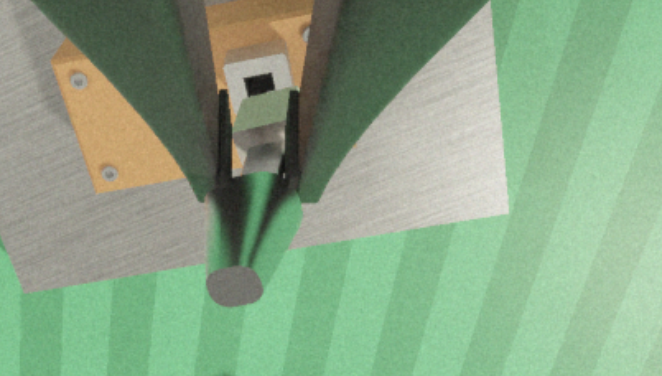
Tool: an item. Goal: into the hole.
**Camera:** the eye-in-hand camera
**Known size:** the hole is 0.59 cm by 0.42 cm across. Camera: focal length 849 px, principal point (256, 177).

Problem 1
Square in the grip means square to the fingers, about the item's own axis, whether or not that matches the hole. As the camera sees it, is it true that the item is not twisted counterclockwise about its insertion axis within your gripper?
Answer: No

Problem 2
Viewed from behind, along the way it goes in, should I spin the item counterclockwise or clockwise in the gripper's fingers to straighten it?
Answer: clockwise

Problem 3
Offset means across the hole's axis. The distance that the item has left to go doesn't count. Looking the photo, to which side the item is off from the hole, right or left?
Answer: Right

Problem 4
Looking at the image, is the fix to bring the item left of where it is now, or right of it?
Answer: The fix is to bring it left.

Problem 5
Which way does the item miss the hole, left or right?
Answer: right

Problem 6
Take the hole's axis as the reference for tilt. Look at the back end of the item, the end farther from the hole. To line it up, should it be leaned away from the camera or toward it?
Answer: Toward it

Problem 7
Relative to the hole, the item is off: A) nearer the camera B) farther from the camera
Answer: A

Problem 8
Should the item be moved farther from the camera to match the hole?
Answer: Yes

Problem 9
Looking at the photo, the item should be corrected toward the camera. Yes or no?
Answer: No

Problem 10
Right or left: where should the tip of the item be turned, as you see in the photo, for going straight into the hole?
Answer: left

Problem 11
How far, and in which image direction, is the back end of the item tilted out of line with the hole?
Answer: 6° to the left
